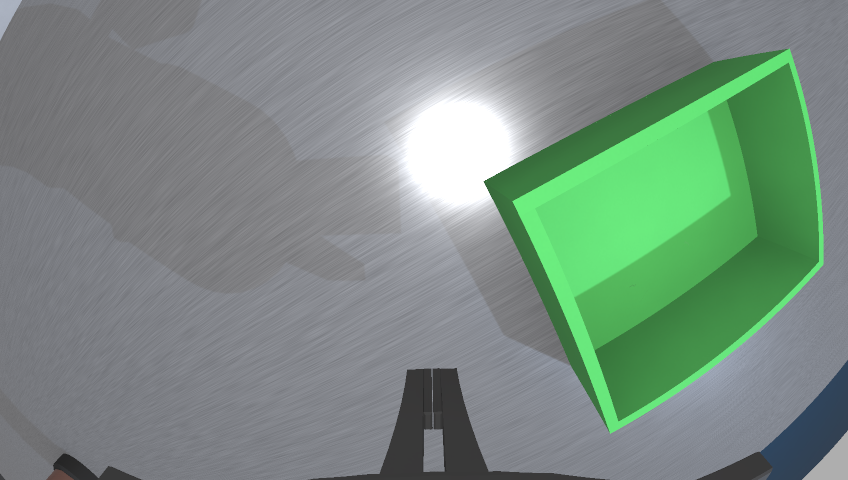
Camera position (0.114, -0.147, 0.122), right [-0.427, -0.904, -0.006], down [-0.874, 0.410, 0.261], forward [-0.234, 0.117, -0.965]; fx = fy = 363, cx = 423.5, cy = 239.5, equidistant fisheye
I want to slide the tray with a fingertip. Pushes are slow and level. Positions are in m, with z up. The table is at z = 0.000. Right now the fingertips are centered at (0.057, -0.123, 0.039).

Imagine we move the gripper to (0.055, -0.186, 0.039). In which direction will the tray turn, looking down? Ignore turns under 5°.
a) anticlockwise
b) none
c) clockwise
b
